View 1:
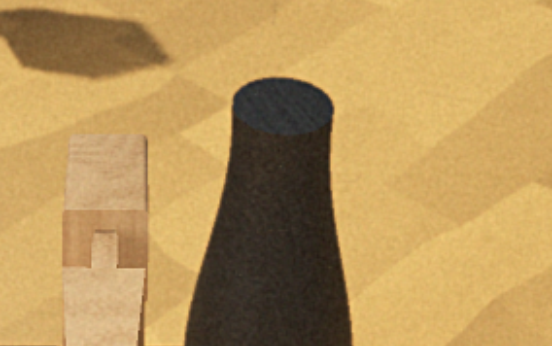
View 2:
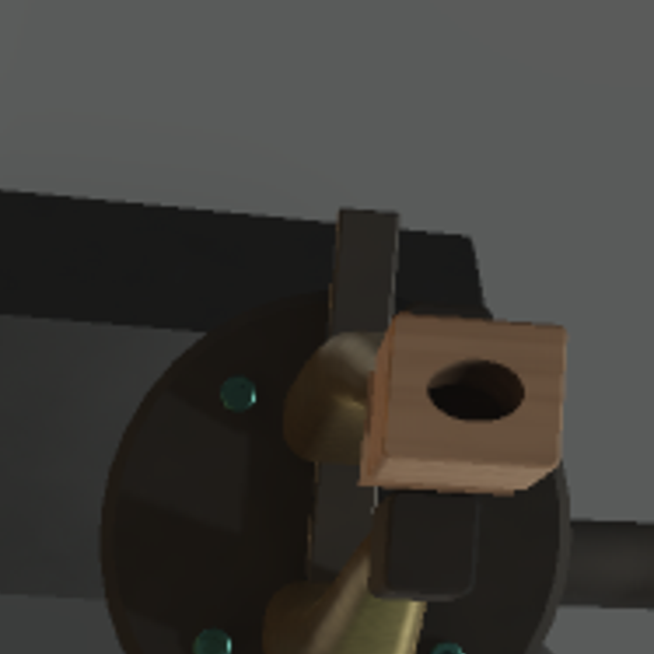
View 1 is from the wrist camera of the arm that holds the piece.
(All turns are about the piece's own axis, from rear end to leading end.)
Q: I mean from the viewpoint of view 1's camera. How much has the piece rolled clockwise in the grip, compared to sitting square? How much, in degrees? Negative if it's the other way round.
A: 0
